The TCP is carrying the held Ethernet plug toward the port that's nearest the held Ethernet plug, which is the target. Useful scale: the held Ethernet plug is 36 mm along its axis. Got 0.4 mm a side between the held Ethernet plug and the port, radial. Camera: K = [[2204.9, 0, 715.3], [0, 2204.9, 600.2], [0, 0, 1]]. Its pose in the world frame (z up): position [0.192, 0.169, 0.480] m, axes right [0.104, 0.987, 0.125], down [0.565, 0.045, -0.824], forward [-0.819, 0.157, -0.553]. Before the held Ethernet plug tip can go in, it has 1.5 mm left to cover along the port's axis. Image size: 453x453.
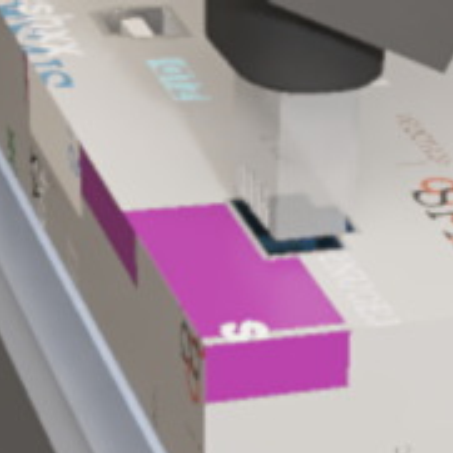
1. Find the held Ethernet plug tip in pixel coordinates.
(287, 210)

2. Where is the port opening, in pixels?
(286, 224)

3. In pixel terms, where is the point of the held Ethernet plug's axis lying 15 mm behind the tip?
(293, 56)

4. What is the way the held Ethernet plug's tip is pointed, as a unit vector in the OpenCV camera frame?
[-0.14, 0.82, 0.56]

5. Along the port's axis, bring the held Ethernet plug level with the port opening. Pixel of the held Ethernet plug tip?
(287, 225)

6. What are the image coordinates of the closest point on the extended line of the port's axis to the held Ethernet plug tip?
(286, 210)

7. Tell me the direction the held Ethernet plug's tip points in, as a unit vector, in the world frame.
[-0.01, -0.02, -1.00]

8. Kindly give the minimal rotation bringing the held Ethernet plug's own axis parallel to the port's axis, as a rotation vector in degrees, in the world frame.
[1, -1, 0]

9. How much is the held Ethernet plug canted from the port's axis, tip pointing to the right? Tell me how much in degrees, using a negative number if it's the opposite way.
-1

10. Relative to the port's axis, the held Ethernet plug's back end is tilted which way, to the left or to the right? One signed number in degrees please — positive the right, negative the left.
1

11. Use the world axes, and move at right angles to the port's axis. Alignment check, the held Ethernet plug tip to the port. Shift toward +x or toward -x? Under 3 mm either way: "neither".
neither

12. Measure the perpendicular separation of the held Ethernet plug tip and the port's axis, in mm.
0.2 mm
